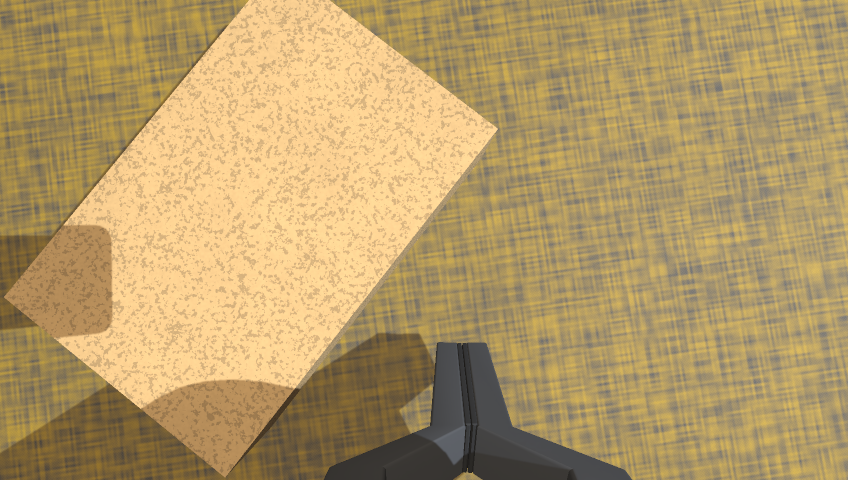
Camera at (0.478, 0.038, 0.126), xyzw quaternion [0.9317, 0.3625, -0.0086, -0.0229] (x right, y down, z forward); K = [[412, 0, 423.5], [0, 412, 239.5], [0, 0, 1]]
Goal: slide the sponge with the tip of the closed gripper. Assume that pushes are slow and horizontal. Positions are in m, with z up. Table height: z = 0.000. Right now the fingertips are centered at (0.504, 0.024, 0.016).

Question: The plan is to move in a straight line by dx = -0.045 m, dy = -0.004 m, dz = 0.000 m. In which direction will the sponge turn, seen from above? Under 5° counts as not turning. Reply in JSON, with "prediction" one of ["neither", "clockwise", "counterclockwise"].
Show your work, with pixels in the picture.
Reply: The push goes from (460, 365) to (325, 259).
In the picture, it goes mostly left.
The center of mass is at (275, 218).
The push's line passes through the center of mass.
Pushing left, through the center of mass, slides it with almost no turn.
Answer: {"prediction": "neither"}
